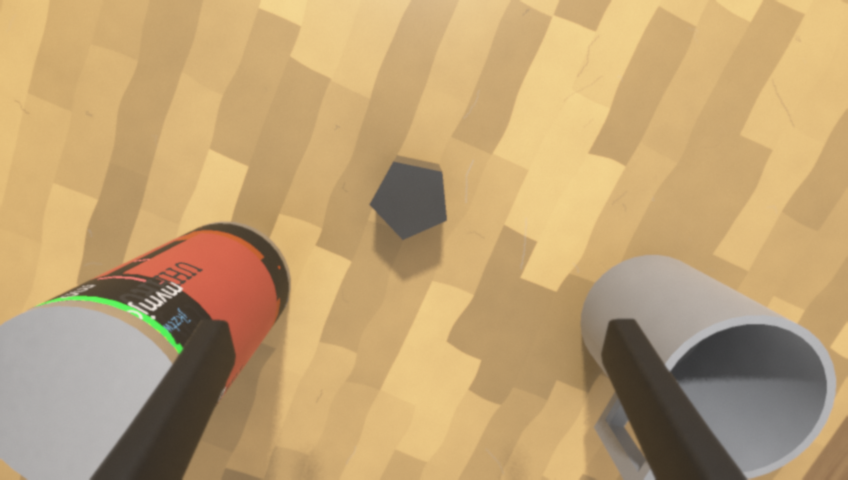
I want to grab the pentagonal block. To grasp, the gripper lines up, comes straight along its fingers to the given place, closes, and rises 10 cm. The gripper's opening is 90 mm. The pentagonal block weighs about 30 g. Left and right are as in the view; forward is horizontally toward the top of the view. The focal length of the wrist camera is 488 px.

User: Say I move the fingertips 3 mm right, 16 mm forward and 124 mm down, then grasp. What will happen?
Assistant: It's held firmly, and lifts cleanly.

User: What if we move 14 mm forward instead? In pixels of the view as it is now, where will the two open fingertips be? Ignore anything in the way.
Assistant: (226, 282) and (609, 282)

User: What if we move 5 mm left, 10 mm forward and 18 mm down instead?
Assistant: (235, 278) and (565, 277)
